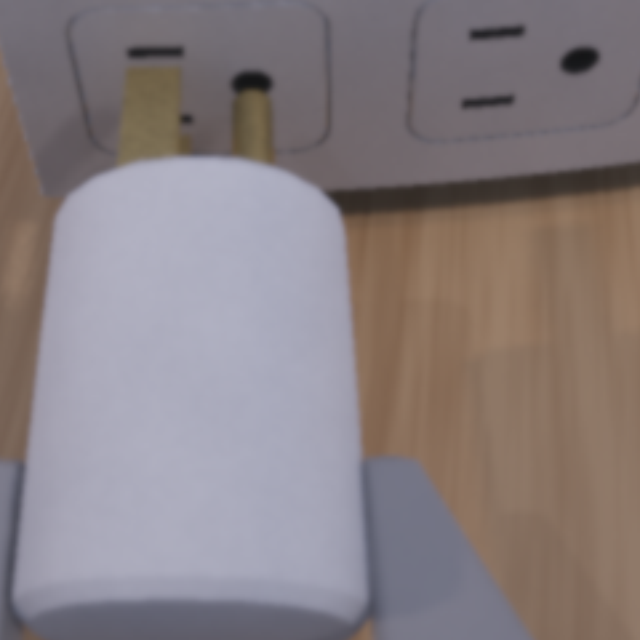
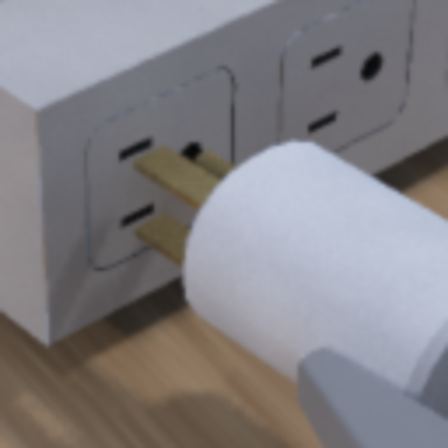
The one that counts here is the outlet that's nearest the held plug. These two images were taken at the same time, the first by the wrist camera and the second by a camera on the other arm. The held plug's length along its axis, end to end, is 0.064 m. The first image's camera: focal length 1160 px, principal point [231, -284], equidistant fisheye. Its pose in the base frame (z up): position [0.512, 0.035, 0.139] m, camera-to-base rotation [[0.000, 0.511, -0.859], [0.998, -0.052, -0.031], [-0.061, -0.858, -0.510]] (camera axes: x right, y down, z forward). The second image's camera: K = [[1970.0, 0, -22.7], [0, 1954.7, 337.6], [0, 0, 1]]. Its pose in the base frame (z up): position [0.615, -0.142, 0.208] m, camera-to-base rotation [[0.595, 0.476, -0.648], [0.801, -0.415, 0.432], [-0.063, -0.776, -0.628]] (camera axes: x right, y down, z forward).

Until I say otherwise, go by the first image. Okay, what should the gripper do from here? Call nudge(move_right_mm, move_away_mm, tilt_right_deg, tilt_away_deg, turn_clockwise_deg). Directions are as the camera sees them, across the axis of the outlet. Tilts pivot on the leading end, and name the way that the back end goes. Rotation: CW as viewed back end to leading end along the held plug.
nudge(0.0, 0.0, 0, 0, 0)
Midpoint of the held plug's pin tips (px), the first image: [202, 102]
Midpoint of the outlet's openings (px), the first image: [203, 86]
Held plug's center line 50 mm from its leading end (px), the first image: [194, 496]
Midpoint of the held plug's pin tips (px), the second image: [172, 177]
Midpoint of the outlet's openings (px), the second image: [161, 170]
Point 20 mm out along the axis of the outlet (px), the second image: [249, 226]
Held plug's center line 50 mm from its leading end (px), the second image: [409, 327]
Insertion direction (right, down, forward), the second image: [-0.60, -0.48, 0.65]
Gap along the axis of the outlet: 0.0026 m
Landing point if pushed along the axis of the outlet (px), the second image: [161, 170]
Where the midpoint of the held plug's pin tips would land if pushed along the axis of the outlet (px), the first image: [203, 85]
